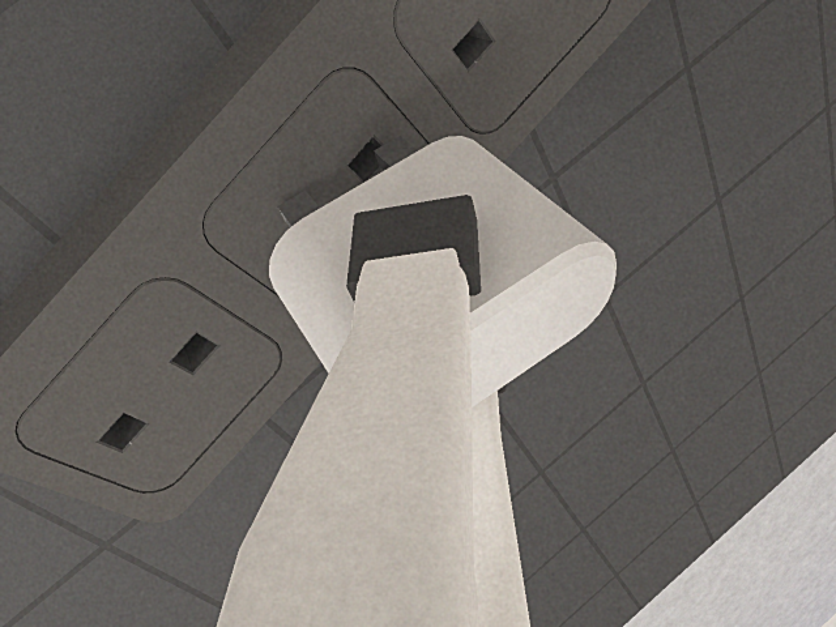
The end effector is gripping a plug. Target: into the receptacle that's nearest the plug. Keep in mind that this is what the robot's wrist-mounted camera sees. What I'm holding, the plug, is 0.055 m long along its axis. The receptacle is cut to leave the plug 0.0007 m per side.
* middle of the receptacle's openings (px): [333, 201]
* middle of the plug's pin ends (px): [342, 176]
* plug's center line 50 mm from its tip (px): [485, 331]
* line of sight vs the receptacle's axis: 27 degrees
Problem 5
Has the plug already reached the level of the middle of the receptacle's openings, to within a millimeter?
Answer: yes
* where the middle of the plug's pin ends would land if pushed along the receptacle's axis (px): [341, 176]
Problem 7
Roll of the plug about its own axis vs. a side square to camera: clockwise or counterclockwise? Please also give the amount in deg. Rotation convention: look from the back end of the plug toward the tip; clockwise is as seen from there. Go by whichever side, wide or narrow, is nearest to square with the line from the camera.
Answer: clockwise, 16 degrees
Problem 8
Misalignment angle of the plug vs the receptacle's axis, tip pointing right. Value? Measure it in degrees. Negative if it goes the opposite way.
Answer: -5
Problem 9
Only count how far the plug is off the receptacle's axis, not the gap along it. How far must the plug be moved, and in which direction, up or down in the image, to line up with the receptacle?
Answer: 4.9 mm down
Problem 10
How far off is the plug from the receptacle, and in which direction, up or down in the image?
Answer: 4.9 mm up
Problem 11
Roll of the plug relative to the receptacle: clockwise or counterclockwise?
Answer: clockwise
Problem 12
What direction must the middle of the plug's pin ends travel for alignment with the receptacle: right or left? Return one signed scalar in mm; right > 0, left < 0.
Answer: -2.1
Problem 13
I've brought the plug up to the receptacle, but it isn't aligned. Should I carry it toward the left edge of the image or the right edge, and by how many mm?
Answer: The left edge, 2.1 mm
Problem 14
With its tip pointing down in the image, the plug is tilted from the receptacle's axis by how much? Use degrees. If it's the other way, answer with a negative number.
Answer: -12
